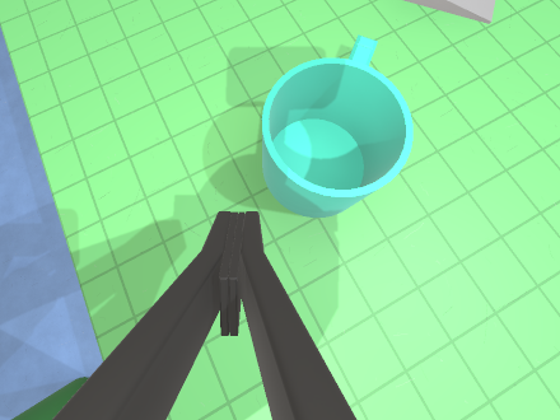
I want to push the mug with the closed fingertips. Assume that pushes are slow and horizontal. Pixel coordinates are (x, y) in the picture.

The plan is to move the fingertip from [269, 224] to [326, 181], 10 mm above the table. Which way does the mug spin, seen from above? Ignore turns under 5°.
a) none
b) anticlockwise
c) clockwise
b
